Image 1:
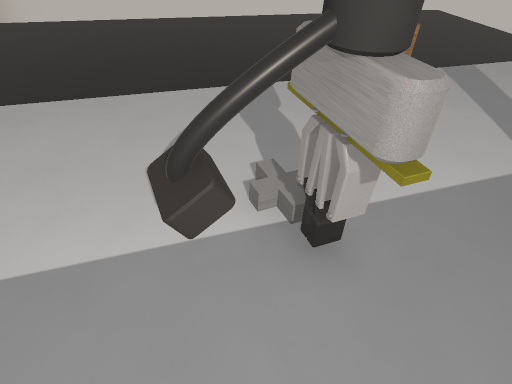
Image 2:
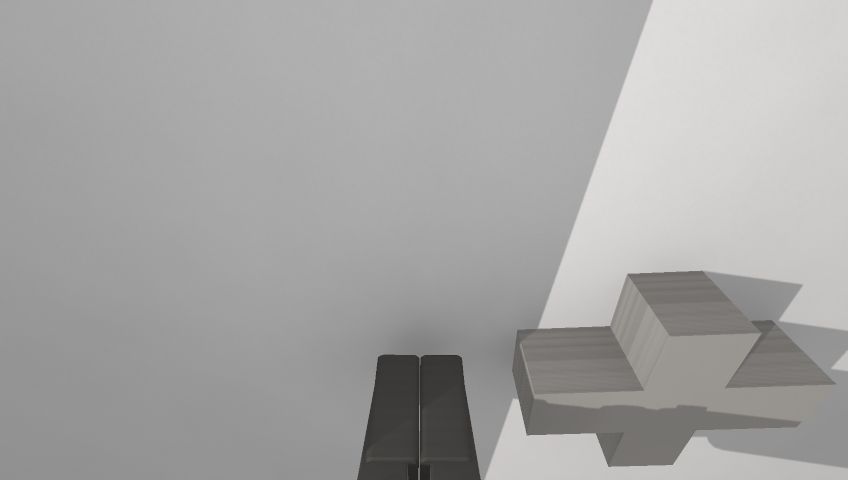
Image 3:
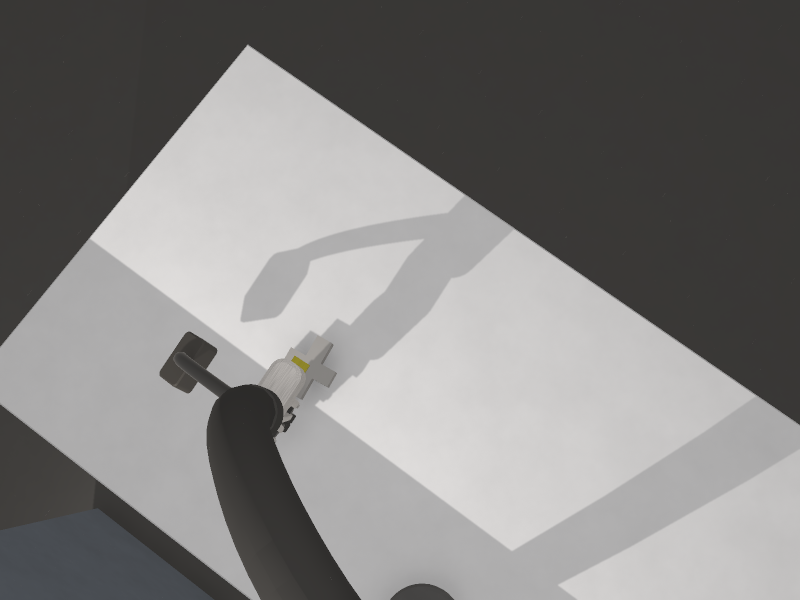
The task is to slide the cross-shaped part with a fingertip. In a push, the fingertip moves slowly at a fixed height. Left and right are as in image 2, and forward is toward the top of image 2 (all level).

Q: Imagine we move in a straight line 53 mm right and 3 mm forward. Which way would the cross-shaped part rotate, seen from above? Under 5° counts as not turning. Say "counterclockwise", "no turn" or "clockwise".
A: no turn

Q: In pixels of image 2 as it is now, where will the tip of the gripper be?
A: (608, 376)

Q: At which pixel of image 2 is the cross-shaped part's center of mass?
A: (651, 376)

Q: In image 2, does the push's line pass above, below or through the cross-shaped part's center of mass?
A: Through it

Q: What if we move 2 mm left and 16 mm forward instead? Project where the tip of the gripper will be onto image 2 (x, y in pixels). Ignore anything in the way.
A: (410, 347)
